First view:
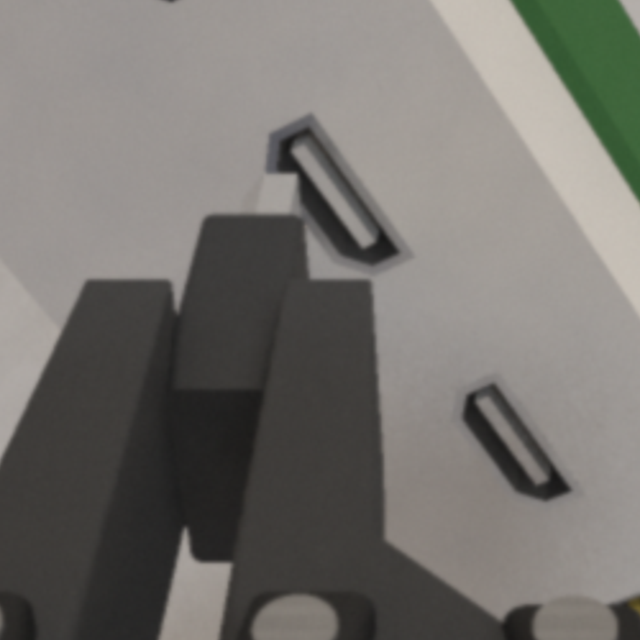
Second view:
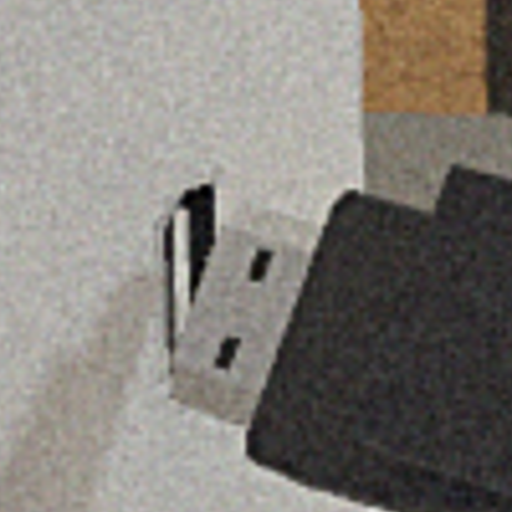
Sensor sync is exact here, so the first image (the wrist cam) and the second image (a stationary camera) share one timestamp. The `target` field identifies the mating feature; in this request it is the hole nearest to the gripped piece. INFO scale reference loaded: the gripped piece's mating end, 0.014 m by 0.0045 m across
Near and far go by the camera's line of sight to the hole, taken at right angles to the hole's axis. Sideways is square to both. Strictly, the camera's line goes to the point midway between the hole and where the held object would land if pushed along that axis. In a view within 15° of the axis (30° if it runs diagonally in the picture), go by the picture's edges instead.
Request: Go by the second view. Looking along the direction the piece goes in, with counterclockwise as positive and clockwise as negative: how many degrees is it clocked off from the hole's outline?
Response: -31°
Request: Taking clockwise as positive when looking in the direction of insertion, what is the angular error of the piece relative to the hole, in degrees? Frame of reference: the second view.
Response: 31°
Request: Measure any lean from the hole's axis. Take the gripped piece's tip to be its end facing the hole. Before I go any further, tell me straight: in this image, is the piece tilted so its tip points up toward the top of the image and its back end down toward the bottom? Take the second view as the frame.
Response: Yes
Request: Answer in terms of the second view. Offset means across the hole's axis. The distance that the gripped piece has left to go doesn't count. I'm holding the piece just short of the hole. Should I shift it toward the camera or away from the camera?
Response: I should shift it away from the camera.
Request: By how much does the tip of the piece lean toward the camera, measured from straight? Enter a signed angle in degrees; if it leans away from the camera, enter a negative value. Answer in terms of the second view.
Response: 4°
